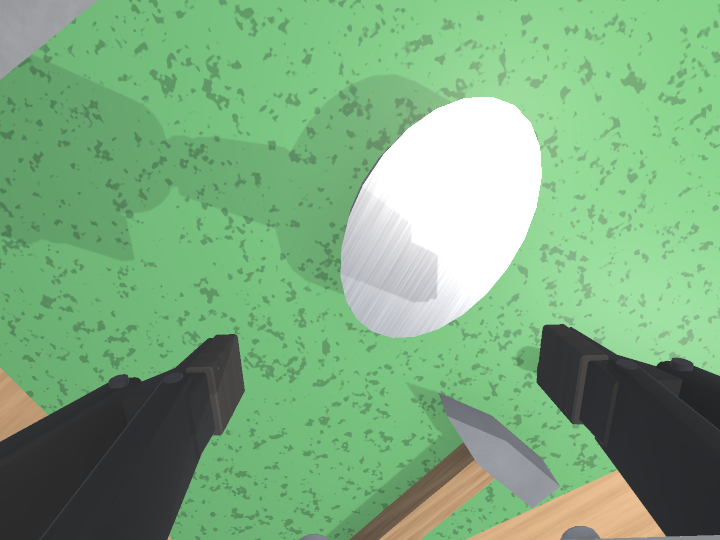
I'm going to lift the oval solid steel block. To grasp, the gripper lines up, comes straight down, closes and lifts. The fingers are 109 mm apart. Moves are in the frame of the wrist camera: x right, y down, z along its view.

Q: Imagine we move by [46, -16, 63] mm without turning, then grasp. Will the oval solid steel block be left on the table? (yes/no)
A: yes

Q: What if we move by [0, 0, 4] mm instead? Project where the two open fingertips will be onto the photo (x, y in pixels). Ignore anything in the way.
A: [245, 360] and [532, 351]
